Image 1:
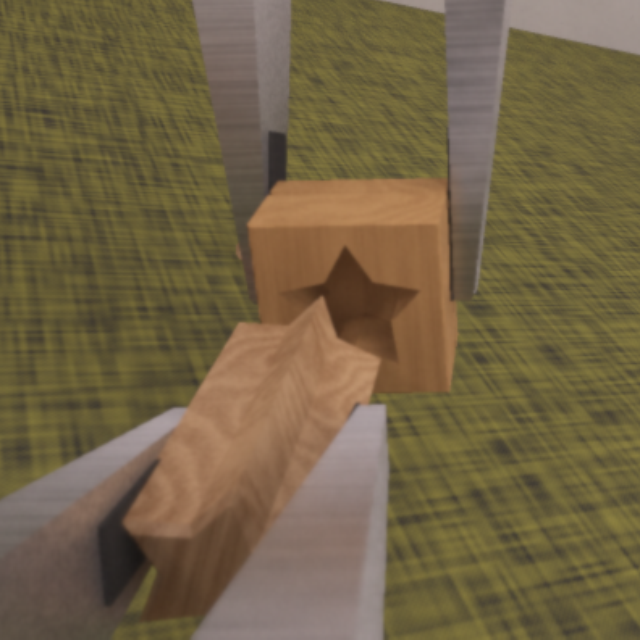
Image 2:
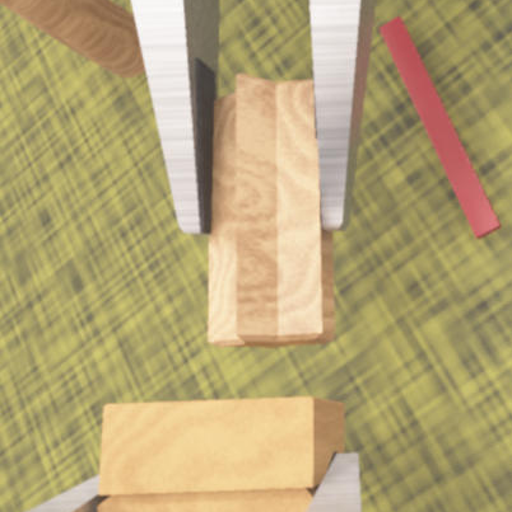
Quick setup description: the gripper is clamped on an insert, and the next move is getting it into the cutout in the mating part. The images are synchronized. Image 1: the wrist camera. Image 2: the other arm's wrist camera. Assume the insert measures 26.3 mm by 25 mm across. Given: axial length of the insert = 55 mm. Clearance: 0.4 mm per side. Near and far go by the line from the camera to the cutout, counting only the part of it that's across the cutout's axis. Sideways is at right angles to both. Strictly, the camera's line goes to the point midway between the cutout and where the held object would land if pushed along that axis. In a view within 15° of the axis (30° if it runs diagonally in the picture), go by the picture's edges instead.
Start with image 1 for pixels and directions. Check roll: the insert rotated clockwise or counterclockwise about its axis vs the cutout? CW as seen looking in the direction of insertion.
clockwise
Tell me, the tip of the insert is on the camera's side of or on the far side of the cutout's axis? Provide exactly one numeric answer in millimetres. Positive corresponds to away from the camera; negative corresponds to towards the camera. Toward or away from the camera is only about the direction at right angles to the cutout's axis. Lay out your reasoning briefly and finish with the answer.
Image 1: tip at (306, 357), cutout at (351, 312)
Image 2: tip at (275, 344), cutout at (239, 403)
Let g be the gap along the axis, d the offset away from image 1's camera, and s the offset to the right in image 1
s ≈ -4.7 mm
In image 1 it looks 10.3 mm out along the axis: 0.51 g + 0.86 d + 0.02 s = 10.3
In image 2 it looks 11.9 mm out along the axis: 1.0 g - 0.03 d - 0.02 s = 11.9
Solving: g = 12.0 mm, d = 5.0 mm
So: 5.0
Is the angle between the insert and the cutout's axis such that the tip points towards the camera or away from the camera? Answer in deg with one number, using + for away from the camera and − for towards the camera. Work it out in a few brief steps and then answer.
If it were straight, the insert would be seen about 34° from end-on
It's seen about 32° from end-on
Its back end leans 34 - 32 = 2° towards the camera, so its tip points away from the camera
So: 2
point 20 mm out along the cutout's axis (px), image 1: (330, 368)
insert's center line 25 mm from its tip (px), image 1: (272, 437)
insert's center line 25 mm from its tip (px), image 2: (274, 226)
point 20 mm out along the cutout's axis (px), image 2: (241, 304)
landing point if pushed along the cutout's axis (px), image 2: (274, 402)
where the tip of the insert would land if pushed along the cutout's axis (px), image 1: (320, 324)
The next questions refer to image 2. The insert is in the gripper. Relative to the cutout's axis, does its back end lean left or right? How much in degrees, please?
1° left
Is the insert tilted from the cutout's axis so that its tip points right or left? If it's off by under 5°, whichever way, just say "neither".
neither
